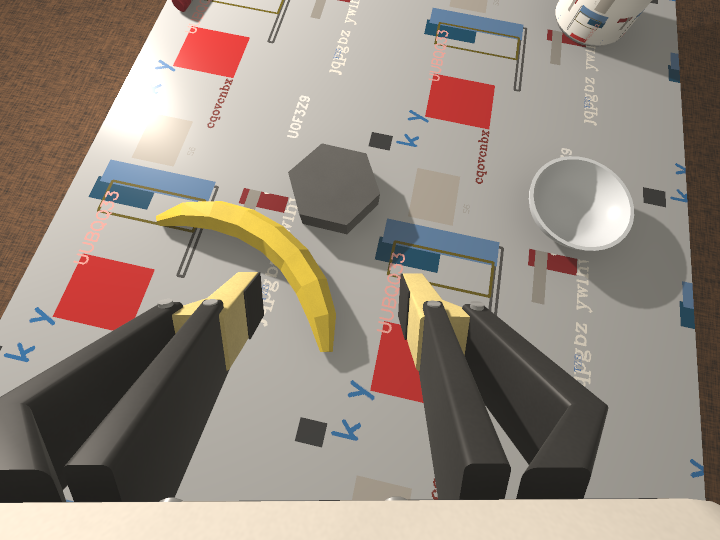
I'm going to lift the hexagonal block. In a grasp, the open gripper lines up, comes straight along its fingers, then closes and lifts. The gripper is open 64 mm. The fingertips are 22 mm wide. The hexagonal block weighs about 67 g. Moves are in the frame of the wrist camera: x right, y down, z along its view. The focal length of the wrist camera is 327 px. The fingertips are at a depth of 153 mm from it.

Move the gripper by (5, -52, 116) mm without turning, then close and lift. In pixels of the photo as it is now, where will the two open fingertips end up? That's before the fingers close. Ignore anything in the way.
(310, 220) and (388, 221)

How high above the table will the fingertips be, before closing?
7 mm

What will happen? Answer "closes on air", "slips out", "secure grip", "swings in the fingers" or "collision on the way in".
collision on the way in

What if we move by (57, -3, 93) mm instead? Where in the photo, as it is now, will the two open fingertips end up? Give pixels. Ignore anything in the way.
(375, 281) and (460, 282)

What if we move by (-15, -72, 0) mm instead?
(230, 139) and (367, 141)
